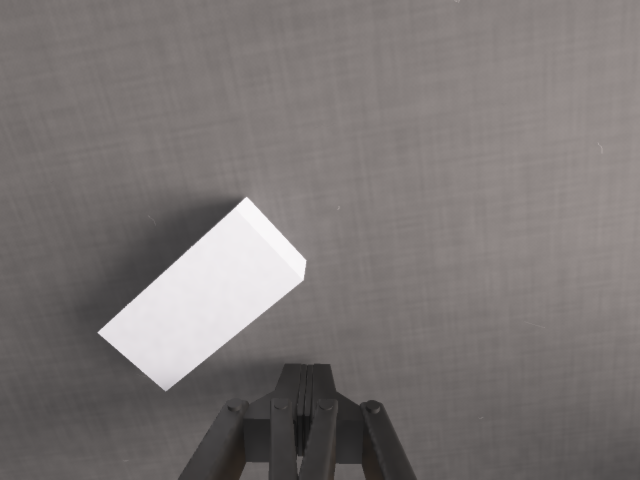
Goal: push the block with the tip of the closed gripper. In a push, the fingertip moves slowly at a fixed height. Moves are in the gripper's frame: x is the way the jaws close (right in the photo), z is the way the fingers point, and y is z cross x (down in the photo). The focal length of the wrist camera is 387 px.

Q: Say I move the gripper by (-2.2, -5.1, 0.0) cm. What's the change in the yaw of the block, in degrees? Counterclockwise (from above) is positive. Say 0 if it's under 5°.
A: 43

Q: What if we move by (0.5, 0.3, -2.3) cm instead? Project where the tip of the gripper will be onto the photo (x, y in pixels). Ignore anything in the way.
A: (319, 434)

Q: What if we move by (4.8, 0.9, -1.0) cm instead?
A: (434, 422)
